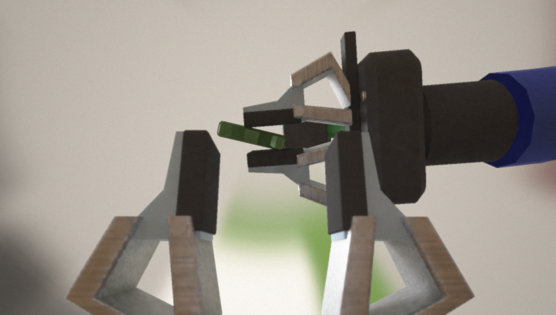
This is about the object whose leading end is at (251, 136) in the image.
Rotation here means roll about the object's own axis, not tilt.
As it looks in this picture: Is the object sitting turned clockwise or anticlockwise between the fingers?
clockwise
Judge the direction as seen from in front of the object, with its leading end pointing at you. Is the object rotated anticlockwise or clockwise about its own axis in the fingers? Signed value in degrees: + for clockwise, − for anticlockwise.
18
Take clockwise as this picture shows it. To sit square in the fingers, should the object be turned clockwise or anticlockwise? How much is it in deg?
18° anticlockwise
